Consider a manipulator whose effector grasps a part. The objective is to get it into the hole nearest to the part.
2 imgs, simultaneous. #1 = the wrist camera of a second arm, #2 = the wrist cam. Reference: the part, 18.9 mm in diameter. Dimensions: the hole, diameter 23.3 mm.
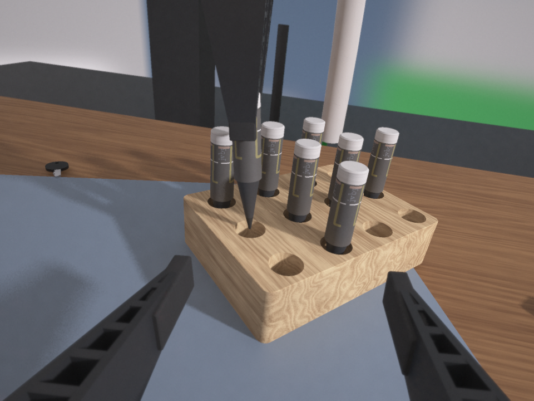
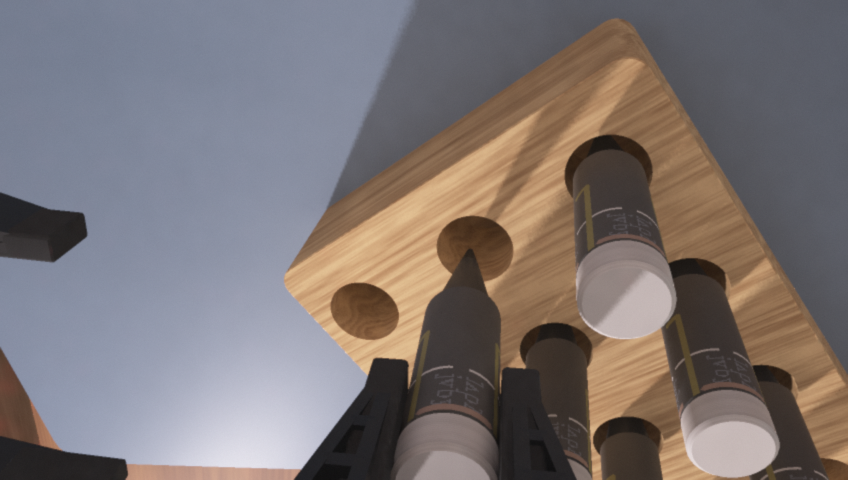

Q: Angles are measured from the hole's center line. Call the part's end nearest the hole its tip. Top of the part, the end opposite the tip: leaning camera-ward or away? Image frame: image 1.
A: Away

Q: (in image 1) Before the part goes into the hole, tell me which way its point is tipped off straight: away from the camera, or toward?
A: Toward

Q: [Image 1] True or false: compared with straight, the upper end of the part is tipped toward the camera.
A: False

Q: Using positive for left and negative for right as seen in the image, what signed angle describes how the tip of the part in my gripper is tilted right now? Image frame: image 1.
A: -6°

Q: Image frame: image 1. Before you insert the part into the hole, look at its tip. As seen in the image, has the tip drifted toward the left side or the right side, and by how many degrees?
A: The right side, 6 degrees

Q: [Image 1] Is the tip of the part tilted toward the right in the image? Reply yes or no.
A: yes

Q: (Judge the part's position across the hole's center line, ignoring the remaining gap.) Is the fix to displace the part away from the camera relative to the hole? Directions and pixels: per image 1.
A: Yes

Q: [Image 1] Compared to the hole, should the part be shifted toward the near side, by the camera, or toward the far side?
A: Toward the far side, 1 mm.
